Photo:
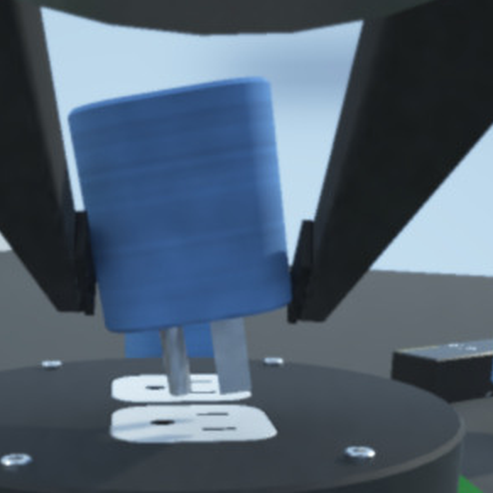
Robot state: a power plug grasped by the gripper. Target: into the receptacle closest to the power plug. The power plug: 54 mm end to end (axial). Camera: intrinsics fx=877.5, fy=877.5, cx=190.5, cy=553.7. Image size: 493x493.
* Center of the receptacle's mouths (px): (191, 421)
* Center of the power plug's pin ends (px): (209, 390)
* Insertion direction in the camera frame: [0.00, 0.92, 0.38]
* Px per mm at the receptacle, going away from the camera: 1.2
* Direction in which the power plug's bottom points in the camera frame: [0.15, 0.92, 0.37]
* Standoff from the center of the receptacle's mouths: 6.3 mm
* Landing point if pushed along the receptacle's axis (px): (209, 420)
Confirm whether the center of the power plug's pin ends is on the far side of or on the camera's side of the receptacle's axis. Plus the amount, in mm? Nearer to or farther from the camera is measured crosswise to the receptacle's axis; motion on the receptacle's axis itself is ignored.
1.5 mm to the far side
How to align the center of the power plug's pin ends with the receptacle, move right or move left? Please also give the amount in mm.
3.8 mm left
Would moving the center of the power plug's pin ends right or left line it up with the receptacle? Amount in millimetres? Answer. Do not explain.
3.8 mm left
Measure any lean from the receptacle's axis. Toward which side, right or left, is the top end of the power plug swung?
left
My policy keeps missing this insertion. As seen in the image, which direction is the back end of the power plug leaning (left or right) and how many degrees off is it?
Left, 9 degrees
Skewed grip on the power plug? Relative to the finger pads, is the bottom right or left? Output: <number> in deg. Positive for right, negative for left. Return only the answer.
11
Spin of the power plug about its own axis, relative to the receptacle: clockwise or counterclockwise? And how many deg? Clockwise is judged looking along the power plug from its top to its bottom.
5° clockwise
